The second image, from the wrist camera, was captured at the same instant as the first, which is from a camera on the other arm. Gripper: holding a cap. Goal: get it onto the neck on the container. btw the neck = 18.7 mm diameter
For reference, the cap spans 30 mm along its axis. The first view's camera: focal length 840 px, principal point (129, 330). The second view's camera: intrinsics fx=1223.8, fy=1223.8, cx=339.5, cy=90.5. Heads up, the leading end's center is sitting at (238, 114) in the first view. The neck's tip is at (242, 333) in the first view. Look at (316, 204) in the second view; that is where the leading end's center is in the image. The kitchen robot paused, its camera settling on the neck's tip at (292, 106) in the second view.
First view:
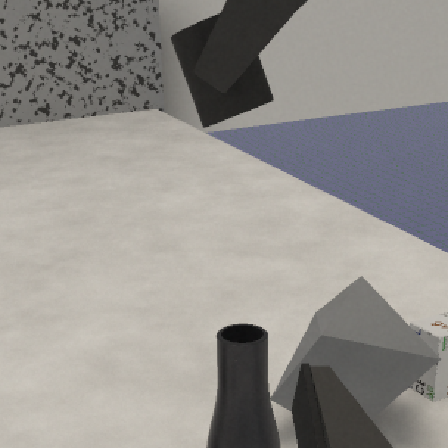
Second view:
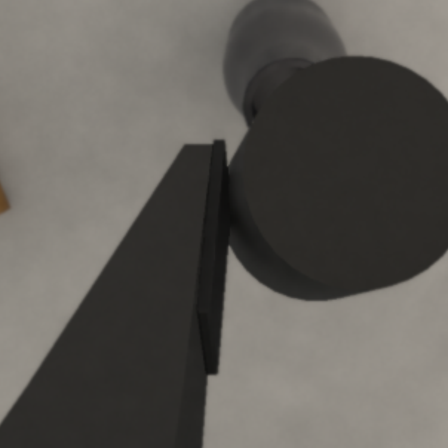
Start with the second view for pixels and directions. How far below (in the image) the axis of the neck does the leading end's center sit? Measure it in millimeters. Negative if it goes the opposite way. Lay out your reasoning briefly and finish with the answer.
Leading end at (316, 204), neck at (292, 106)
Gap along the axis ≈ 78.1 mm
Pushed straight on, it lands at (296, 104)
Its miss has a component of 2.8 px up in the image
Scale that way ≈ 5.23 px/mm
Offset = 2.8 / 5.23 = 0.5 mm
Final answer: -0.5
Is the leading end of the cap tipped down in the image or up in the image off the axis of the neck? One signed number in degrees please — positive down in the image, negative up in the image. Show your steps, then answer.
Leading end at (316, 204)
30 mm back along its center line: (360, 170)
If it were straight, that would be at (329, 276)
The difference has a component of 99.5 px up in the image
At about 9.56 px/mm, that's 99.5 / 9.56 = 10.4 mm
Its rear end leans asin(10.4 / 30) = 20° that way, so its leading end points down in the image
Final answer: 20
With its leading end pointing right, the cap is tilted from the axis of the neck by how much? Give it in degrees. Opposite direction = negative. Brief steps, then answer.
Leading end at (316, 204)
30 mm back along its center line: (360, 170)
If it were straight, that would be at (329, 276)
The difference has a component of 32.1 px right
At about 9.81 px/mm, that's 32.1 / 9.81 = 3.3 mm
Its rear end leans asin(3.3 / 30) = 6° that way, so its leading end points left
Final answer: -6
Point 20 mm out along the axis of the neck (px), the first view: (241, 282)
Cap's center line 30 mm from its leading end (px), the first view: (206, 23)
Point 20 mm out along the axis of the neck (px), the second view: (295, 125)
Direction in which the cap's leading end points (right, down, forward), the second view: [-0.17, 0.20, 0.96]
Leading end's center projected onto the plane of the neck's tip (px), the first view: (241, 332)
